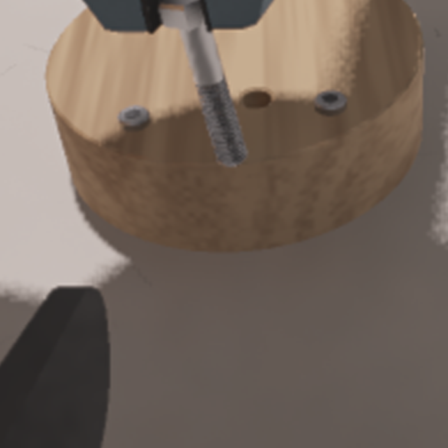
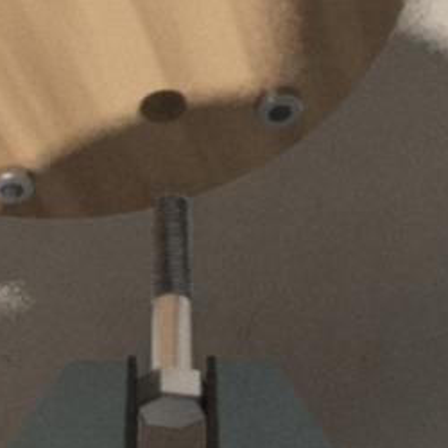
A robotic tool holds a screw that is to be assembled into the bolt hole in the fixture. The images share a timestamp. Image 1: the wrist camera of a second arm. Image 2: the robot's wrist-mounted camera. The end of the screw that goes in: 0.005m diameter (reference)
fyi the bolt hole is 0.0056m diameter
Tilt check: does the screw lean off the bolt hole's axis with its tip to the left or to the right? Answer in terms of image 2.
Right

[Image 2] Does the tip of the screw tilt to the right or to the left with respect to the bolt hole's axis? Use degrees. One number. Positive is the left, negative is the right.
-7

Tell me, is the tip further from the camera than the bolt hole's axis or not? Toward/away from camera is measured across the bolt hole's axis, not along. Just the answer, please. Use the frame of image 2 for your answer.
Yes

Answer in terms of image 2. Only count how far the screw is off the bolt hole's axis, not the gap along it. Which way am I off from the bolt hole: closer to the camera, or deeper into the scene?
Deeper into the scene.

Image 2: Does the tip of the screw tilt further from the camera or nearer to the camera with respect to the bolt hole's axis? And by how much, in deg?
Further, 1°
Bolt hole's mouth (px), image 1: (256, 97)
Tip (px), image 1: (232, 157)
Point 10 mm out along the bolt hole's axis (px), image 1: (250, 50)
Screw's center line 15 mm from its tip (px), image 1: (211, 82)
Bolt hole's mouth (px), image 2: (164, 109)
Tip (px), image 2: (171, 203)
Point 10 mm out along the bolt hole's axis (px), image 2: (174, 174)
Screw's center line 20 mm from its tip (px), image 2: (171, 333)
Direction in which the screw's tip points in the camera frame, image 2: [0.00, -0.83, 0.56]
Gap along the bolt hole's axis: 0.4 mm
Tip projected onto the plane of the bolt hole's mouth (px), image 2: (171, 200)
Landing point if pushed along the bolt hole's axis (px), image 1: (233, 159)

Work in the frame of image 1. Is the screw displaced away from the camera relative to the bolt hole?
No

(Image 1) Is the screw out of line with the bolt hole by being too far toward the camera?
Yes
